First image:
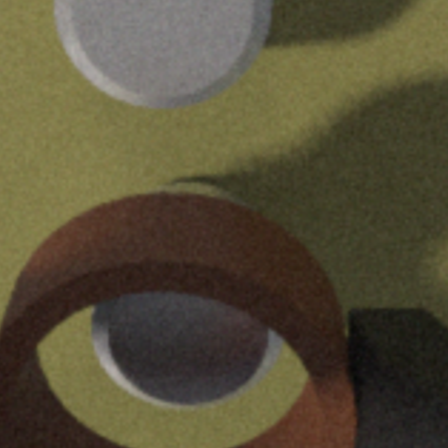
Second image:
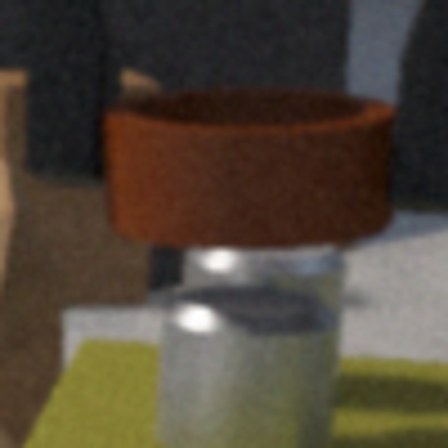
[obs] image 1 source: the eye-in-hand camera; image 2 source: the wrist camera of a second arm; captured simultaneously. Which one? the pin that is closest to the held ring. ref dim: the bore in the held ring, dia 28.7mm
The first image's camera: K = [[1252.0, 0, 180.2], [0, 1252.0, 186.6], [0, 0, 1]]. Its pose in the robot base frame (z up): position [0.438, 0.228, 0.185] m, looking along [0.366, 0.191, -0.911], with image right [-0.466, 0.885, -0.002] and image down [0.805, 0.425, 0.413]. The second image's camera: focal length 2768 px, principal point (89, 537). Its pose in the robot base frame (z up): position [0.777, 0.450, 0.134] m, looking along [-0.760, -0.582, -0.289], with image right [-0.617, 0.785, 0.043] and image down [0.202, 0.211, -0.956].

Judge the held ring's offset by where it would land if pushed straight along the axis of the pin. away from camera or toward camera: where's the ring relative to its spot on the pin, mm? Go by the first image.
toward camera, 4.5 mm
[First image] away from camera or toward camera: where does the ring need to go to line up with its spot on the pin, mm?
away from camera, 4.5 mm
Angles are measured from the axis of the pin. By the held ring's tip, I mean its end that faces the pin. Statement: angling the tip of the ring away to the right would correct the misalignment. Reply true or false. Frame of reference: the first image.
false
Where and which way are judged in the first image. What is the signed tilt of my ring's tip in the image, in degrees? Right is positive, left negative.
3.0°
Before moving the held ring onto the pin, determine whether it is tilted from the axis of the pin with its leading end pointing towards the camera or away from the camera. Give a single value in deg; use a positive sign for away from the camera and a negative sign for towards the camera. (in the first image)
-1.3
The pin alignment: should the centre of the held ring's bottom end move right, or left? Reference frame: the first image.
Right
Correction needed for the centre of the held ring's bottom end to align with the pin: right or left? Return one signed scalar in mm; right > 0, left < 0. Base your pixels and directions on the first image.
1.4
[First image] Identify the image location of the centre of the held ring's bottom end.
(174, 343)
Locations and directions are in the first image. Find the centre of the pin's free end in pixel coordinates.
(188, 337)
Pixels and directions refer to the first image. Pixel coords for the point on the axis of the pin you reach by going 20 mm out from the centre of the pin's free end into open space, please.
(188, 445)
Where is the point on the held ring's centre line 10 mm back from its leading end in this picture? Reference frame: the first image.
(168, 400)
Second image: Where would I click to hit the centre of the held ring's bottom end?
(249, 222)
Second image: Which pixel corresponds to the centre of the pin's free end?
(251, 300)
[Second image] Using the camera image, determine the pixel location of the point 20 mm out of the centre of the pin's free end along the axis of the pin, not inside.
(261, 136)
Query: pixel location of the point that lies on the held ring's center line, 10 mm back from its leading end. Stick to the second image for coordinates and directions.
(249, 141)
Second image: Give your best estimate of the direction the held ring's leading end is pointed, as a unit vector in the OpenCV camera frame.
[0.01, 0.95, 0.30]
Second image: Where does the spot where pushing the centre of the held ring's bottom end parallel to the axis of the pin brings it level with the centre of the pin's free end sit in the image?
(244, 291)
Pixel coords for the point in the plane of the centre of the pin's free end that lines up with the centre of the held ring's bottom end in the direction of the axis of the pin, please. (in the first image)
(175, 301)
